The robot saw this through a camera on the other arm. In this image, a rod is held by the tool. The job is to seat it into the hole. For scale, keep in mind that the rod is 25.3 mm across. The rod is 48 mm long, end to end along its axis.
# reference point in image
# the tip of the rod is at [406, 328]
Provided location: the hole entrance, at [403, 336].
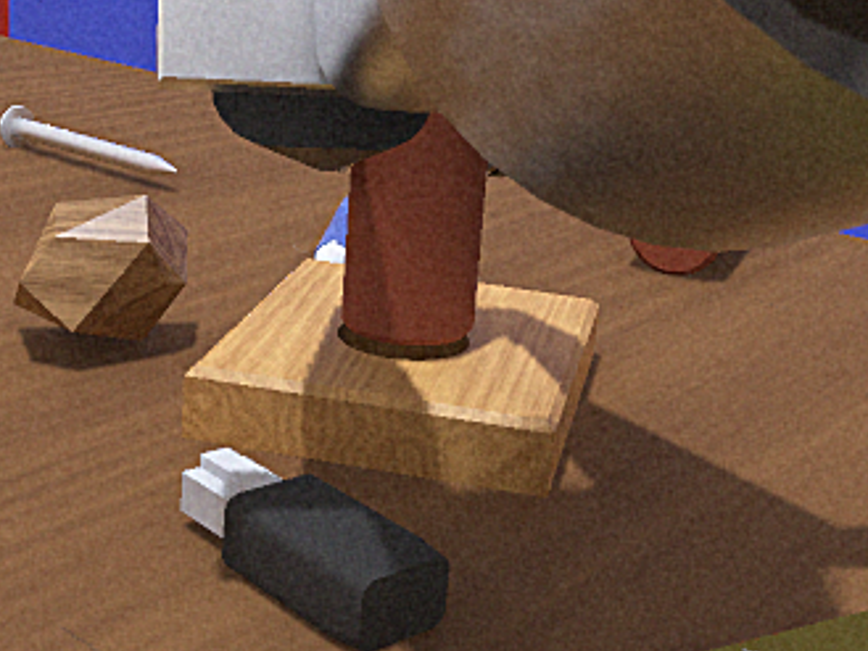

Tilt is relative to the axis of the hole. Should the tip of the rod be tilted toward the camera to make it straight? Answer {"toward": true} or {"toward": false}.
{"toward": false}
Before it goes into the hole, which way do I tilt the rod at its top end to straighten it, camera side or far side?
Camera side
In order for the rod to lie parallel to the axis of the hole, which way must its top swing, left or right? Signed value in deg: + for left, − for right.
-1
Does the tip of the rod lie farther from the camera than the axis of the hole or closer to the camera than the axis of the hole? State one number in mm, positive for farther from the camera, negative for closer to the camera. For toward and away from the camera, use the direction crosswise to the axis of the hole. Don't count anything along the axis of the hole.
-1.7
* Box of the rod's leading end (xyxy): [348, 312, 464, 345]
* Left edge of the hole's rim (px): [337, 331]
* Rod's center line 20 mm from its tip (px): [414, 225]
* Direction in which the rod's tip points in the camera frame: [-0.08, 0.97, 0.23]
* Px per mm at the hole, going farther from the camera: 1.7
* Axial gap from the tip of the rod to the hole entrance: 2.3 mm
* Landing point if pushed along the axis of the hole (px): [405, 340]
